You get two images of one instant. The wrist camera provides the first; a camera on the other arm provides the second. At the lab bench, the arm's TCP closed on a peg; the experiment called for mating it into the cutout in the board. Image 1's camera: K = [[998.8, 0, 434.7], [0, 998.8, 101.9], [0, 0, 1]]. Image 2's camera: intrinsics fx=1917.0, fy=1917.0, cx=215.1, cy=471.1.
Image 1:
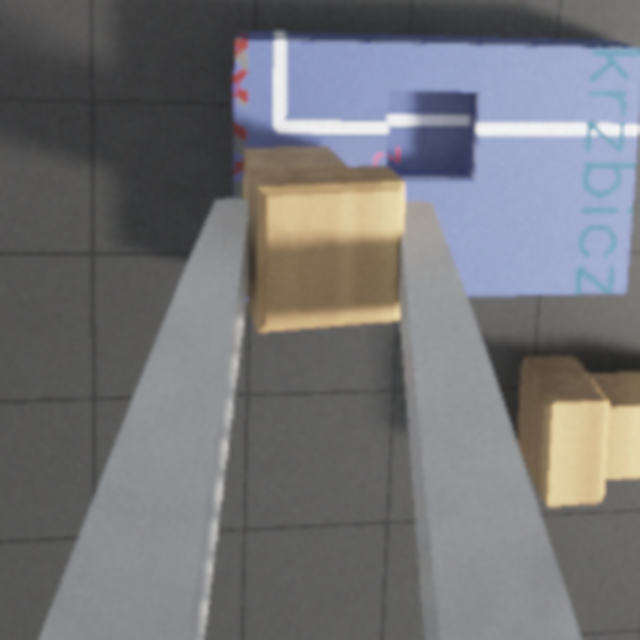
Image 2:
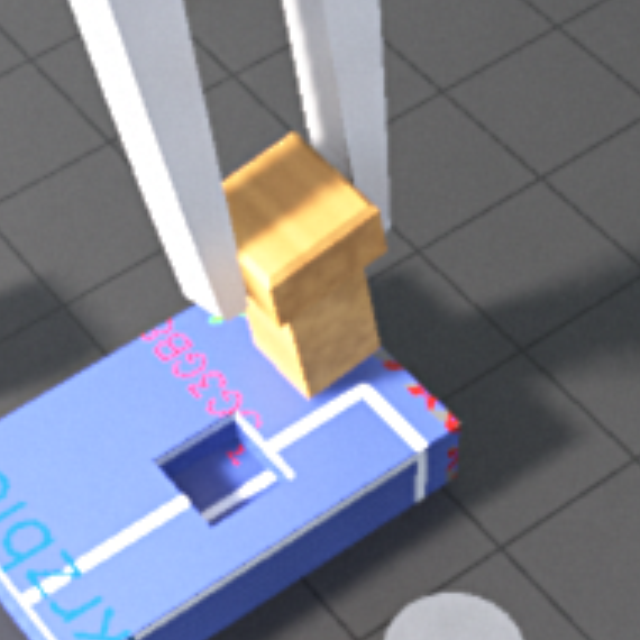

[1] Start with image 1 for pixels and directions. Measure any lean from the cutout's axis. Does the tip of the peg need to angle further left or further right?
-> Further right
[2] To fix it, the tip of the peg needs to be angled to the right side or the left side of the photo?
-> It needs to be angled to the right side.
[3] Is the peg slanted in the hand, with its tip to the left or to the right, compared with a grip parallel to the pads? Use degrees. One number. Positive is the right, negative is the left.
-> -12
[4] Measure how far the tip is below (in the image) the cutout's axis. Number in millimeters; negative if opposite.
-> +7
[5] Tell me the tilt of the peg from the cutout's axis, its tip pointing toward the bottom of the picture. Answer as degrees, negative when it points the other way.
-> 0
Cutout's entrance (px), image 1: (432, 136)
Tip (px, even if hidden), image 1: (285, 187)
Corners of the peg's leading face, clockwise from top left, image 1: (247, 151), (324, 149), (322, 223), (246, 226)
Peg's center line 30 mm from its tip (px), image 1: (325, 246)
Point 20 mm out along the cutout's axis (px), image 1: (455, 165)
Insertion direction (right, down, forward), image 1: [-0.16, -0.17, 0.97]
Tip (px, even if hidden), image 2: (318, 348)
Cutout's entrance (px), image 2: (223, 467)
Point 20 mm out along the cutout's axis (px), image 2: (214, 381)
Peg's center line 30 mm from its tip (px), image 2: (286, 225)
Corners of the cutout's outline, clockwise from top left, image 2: (152, 460), (234, 409), (295, 474), (211, 528)
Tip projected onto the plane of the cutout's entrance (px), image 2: (318, 352)
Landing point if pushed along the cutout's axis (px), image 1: (285, 186)
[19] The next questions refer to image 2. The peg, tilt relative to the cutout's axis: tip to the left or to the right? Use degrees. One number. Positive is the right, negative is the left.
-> +7
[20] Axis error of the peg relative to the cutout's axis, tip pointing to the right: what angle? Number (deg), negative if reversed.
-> +7
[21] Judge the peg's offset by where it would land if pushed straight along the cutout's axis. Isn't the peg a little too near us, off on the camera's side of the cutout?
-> No
